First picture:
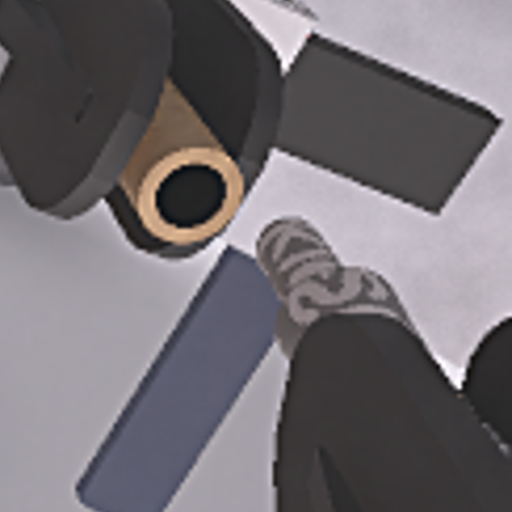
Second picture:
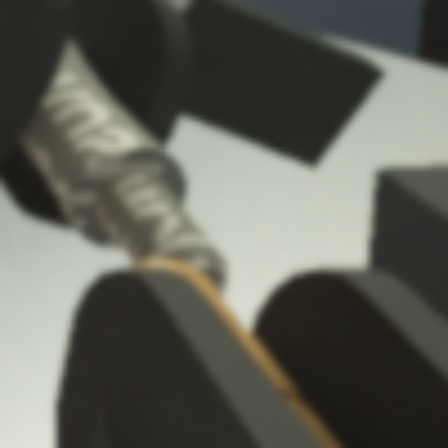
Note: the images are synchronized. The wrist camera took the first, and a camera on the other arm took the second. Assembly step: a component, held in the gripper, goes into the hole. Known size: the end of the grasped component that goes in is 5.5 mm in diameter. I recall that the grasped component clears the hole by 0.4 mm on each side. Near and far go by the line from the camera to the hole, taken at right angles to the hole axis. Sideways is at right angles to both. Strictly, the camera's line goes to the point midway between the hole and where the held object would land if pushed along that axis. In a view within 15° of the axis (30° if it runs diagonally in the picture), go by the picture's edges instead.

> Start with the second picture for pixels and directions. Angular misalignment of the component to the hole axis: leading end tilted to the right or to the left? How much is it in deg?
1° right

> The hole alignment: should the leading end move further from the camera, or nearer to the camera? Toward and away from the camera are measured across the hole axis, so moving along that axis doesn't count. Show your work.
The second picture: leading end at x=201, y=289, hole at x=148, y=317
The first picture: leading end at x=281, y=238, hole at x=190, y=196
Let g be the gap along the axis, d the offset away from the second picture's camera, and s the offset to the right in the second picture
s ≈ 4.0 mm
In the second picture it looks -0.2 mm out along the axis: 0.62 g - 0.79 d + 0.02 s = -0.2
In the first picture it looks 4.3 mm across the axis (right is positive): 0.99 d - 0.16 s = 4.3
Solving: g = 5.9 mm, d = 5.0 mm
=> nearer

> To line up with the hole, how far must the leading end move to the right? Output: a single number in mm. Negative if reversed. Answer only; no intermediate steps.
-4.0
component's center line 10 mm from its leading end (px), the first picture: x=320, y=295
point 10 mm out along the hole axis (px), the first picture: x=226, y=248
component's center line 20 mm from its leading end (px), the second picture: x=100, y=164
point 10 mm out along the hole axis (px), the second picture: x=100, y=246
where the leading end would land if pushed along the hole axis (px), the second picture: x=234, y=333
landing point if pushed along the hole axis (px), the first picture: x=258, y=207
